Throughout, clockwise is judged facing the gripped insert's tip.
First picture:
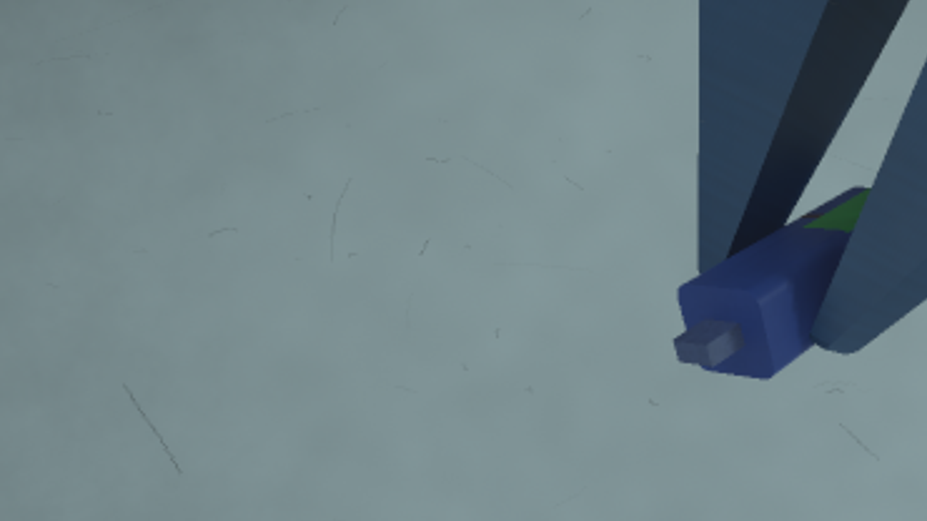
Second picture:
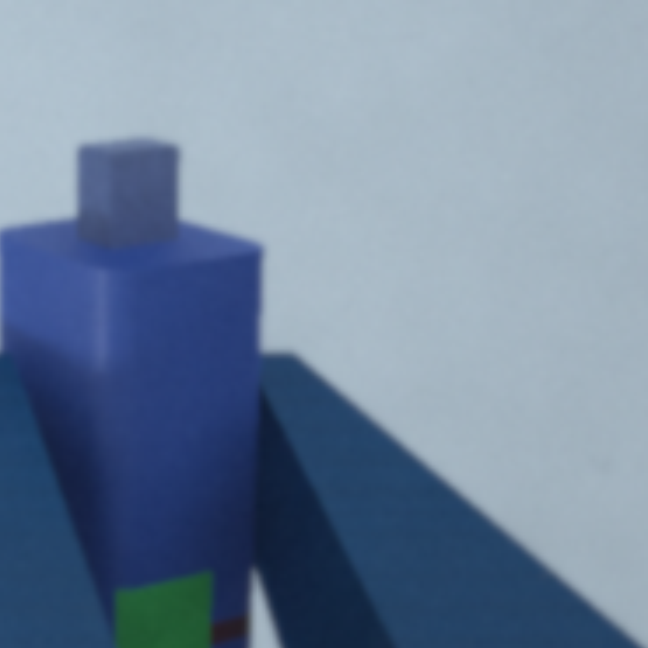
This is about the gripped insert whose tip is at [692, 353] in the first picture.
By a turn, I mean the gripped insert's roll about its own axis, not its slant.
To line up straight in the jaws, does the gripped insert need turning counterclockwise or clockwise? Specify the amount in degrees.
23° clockwise
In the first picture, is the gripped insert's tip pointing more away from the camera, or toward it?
Toward
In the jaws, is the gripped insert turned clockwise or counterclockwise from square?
Counterclockwise
